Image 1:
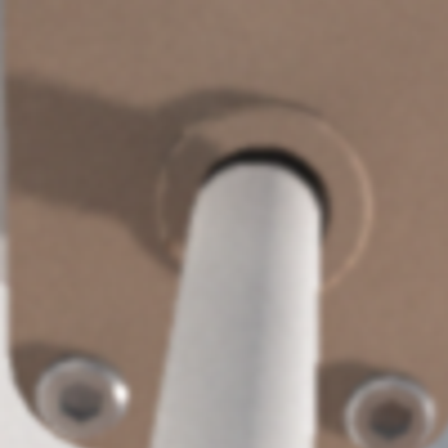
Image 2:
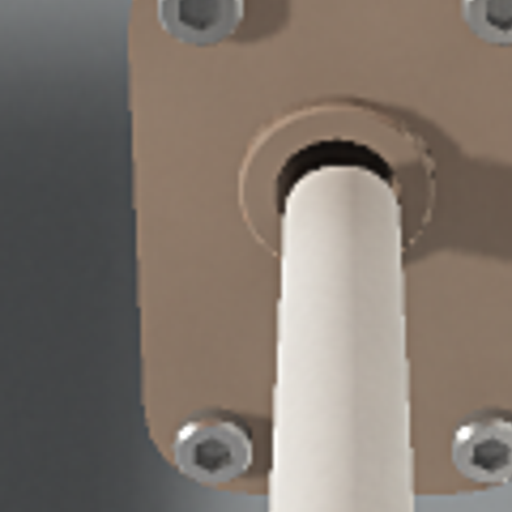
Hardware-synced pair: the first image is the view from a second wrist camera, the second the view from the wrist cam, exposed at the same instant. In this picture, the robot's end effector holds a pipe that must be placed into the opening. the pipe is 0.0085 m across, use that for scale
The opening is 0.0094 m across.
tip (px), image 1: (256,223)
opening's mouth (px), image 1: (263,209)
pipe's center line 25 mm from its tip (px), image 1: (239,386)
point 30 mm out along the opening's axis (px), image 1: (244,404)
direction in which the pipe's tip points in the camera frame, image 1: [-0.04, -0.43, 0.90]
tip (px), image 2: (342,214)
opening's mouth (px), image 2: (336,193)
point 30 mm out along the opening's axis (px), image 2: (335,465)
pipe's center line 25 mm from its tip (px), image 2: (341,441)
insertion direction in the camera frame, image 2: [0.00, -0.35, 0.94]
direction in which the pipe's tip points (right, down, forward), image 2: [0.00, -0.35, 0.94]
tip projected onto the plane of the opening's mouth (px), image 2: (342,194)
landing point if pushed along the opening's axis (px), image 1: (257,208)

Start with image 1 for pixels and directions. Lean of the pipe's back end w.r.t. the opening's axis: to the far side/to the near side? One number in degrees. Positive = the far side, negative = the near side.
0

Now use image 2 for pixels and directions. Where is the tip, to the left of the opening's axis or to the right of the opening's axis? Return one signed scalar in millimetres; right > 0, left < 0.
0.4
